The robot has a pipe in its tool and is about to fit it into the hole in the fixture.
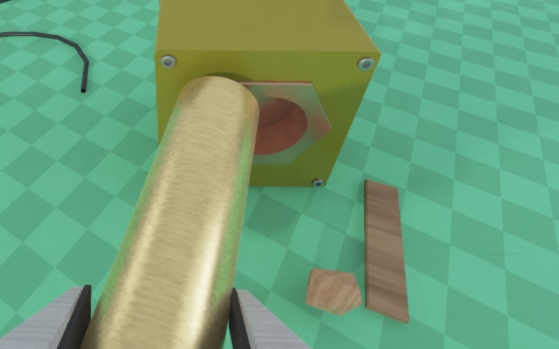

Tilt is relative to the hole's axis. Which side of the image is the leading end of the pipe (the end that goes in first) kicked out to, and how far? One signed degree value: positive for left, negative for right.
-14.8°
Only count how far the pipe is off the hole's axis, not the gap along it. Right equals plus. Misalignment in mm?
-18.1 mm
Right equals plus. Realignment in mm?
18.1 mm
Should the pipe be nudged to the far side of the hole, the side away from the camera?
Yes
